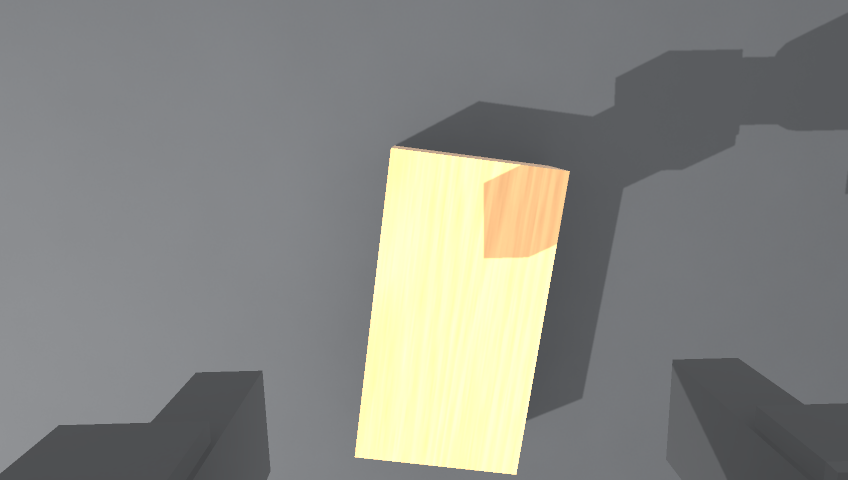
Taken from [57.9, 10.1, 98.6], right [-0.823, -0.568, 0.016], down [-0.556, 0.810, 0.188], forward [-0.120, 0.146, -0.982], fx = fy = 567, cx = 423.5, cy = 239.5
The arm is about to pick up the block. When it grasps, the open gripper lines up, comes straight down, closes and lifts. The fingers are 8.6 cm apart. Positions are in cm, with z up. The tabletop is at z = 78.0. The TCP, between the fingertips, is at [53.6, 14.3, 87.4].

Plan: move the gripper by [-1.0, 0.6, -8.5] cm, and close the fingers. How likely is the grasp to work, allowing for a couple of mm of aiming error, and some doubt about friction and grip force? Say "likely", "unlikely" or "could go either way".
likely
